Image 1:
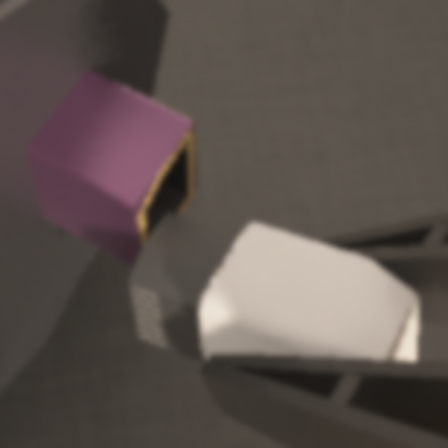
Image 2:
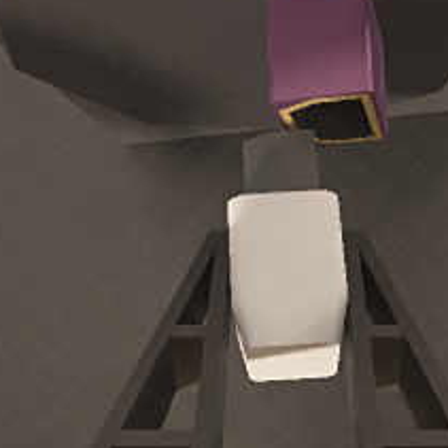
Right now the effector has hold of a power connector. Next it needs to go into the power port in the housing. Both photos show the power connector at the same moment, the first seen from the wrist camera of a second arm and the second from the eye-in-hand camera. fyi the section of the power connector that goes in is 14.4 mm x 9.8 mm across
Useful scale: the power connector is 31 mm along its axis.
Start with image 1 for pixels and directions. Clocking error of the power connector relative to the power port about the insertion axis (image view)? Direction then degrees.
CW 13 deg
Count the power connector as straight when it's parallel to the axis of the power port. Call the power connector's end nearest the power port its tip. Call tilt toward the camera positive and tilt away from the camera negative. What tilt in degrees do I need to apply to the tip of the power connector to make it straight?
+9°
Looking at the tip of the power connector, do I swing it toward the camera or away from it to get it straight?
Toward
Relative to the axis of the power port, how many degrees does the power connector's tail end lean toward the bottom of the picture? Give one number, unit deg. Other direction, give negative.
-9
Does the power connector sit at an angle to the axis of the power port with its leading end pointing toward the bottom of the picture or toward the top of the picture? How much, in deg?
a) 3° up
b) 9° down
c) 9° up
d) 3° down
b
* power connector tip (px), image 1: [152, 280]
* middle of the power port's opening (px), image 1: [167, 199]
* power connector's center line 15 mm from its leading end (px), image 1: [265, 321]
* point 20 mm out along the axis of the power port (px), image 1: [314, 277]
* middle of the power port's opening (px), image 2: [332, 122]
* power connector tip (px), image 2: [279, 157]
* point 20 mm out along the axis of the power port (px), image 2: [337, 263]
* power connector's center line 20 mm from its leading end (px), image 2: [287, 285]
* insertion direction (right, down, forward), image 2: [-0.02, -0.97, 0.24]
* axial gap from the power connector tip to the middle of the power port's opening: 3 mm
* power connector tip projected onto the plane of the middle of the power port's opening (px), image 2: [278, 138]
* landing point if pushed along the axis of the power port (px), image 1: [131, 268]
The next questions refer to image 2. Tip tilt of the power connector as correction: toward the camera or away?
As correction, the tip should be tilted 12° toward the camera.
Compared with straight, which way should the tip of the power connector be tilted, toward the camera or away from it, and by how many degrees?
Toward the camera, 12°
